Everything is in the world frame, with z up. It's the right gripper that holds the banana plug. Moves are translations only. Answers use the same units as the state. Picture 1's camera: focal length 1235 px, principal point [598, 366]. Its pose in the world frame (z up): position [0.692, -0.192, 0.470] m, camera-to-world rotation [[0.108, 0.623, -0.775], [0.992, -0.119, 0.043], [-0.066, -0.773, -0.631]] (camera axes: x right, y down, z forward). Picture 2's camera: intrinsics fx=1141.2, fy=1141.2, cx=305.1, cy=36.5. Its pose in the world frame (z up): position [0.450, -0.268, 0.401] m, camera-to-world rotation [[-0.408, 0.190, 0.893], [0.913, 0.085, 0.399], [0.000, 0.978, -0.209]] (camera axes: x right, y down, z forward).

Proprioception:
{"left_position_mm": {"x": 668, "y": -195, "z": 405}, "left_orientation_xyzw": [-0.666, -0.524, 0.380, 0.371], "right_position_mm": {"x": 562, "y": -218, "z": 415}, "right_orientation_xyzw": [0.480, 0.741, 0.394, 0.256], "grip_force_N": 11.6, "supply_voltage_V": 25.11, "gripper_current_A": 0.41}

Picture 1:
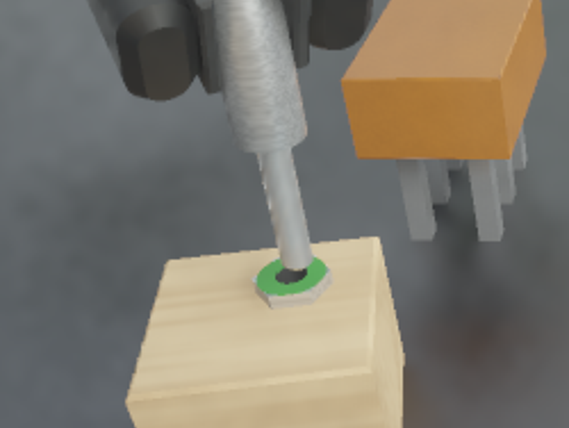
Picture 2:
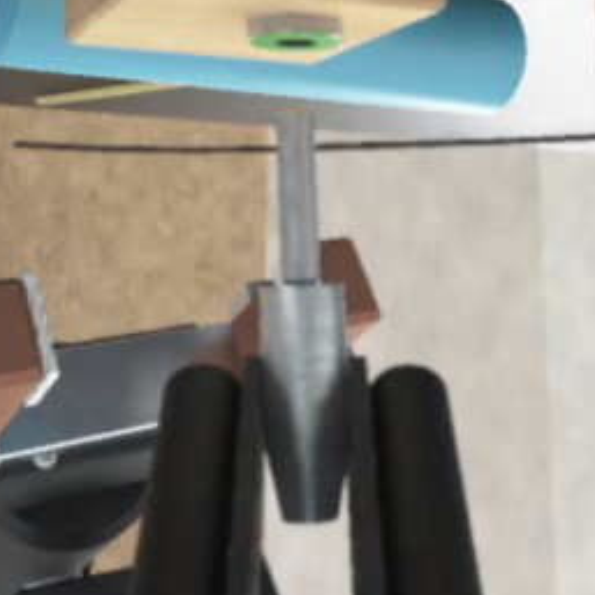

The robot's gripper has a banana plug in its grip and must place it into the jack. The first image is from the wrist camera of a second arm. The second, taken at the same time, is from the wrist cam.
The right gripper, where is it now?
{"x": 562, "y": -218, "z": 415}
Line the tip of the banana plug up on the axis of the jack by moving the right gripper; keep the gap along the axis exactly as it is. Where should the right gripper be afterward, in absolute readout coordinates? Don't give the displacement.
{"x": 555, "y": -221, "z": 415}
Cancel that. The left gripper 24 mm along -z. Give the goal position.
{"x": 668, "y": -195, "z": 381}
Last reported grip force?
11.6 N
